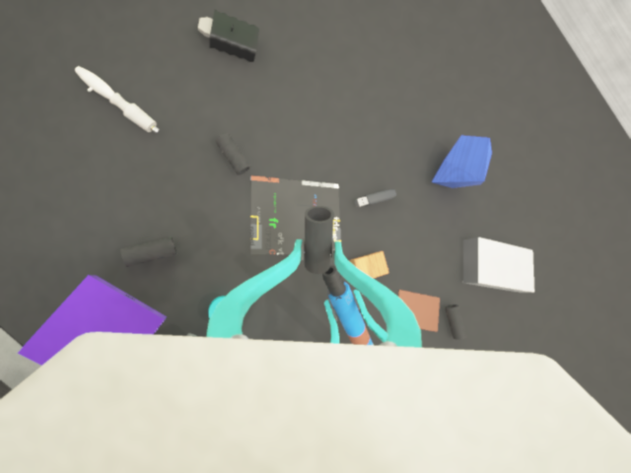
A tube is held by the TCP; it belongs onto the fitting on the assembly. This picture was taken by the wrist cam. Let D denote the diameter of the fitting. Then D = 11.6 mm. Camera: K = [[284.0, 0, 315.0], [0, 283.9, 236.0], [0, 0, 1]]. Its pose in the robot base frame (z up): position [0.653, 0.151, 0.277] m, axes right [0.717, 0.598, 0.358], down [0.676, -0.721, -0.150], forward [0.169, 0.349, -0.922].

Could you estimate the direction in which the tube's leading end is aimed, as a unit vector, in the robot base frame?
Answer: [0.61, -0.35, -0.71]
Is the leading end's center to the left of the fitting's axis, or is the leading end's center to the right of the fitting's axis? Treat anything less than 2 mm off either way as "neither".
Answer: Left
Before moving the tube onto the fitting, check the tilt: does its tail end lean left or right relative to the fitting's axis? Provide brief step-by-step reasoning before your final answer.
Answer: Leading end at (317, 264)
30 mm back along its center line: (319, 223)
If it were straight, that would be at (298, 226)
The difference has a component of 19.5 px right
At about 1.93 px/mm, that's 19.5 / 1.93 = 10.1 mm
Its tail end leans asin(10.1 / 30) = 20° that way, so its leading end points left
Answer: Right
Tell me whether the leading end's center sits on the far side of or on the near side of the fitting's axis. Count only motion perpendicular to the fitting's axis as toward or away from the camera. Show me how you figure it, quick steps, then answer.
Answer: Leading end at (317, 264), fitting at (329, 270)
Gap along the axis ≈ 13.2 mm
Pushed straight on, it lands at (324, 279)
Its miss has a component of 5.3 px to the near side
Scale that way ≈ 1.16 px/mm
Offset = 5.3 / 1.16 = 4.6 mm
Answer: Near side
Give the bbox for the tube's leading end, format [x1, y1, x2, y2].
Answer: [304, 255, 330, 274]
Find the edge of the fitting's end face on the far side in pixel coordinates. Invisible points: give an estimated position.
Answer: (327, 266)
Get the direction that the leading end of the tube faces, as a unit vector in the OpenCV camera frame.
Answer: [-0.03, 0.77, 0.64]
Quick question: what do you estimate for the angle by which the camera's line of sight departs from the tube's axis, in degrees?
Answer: 45 degrees
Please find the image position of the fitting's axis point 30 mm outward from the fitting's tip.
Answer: (313, 236)
